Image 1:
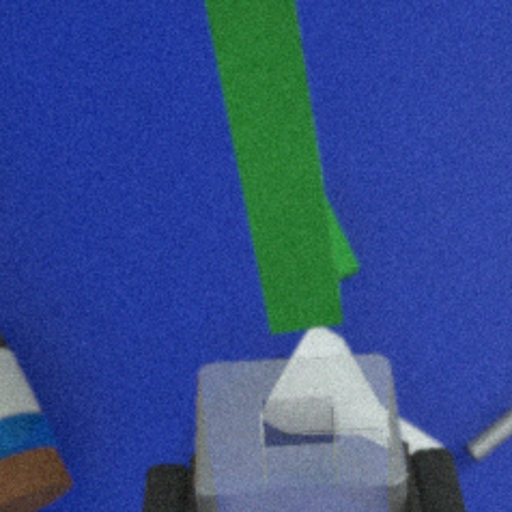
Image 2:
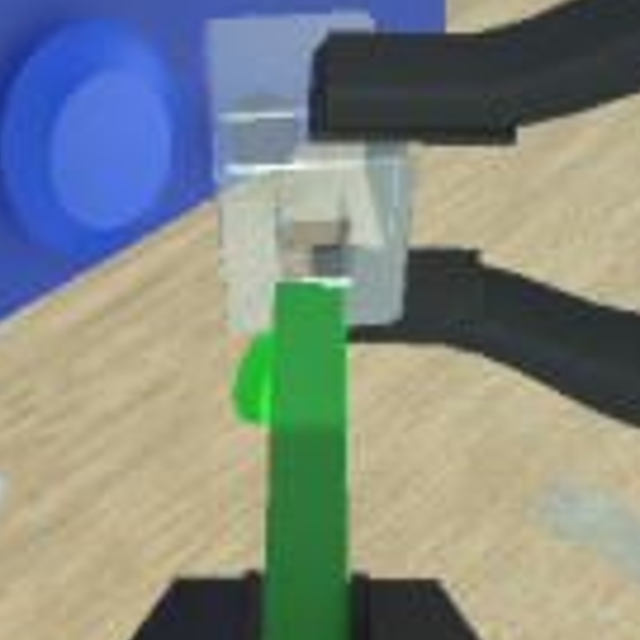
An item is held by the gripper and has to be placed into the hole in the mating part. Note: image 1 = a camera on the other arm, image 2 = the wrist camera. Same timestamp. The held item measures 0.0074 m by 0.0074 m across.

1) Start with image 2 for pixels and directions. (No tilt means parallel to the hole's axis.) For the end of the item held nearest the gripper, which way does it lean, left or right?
left
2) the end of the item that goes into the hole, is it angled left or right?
right
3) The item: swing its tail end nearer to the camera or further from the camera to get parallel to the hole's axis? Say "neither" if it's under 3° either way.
nearer
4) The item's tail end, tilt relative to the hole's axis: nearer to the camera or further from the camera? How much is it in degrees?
5° further
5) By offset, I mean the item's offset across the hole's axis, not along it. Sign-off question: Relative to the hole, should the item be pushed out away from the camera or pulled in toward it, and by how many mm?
Out away from the camera, 2 mm
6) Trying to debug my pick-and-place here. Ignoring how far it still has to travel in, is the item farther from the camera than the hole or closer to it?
Closer
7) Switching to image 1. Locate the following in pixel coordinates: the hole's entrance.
(297, 418)
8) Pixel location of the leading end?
(306, 311)
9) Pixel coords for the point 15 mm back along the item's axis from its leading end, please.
(281, 172)
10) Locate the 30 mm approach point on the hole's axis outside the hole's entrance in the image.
(281, 165)
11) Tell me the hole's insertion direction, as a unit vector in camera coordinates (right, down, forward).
[0.01, 0.69, 0.72]
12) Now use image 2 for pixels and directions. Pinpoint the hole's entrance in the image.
(315, 253)
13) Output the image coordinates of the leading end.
(309, 310)
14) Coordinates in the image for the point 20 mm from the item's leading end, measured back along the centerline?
(307, 453)
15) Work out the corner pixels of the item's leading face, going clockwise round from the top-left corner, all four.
(274, 283), (344, 283), (341, 335), (275, 334)
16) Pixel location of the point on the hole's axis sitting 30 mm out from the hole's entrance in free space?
(346, 430)
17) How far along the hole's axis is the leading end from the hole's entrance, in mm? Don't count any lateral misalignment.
13 mm
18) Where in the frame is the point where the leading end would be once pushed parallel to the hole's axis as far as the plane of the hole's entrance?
(298, 243)
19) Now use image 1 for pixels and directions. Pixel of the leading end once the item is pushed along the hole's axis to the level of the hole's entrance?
(310, 405)
